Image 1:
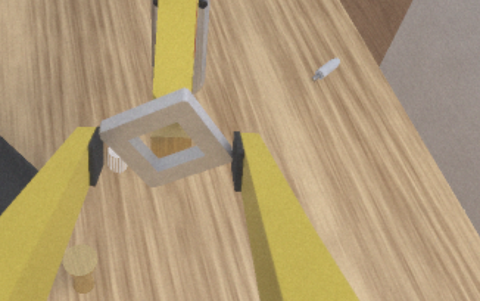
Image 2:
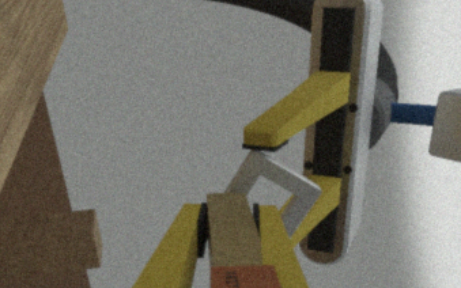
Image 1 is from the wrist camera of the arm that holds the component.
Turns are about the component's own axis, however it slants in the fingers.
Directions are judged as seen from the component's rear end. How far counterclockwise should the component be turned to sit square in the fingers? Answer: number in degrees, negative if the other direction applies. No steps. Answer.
-31
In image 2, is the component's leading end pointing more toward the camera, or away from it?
toward
